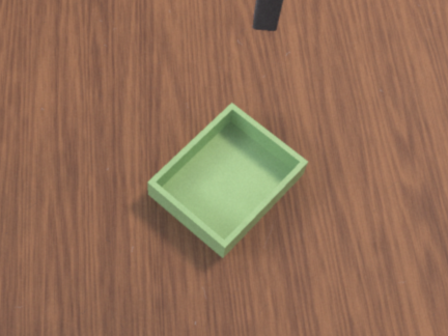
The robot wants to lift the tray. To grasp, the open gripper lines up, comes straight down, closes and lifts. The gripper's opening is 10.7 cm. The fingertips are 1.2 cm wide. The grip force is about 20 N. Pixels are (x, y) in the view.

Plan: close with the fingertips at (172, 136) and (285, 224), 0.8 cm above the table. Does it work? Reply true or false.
true
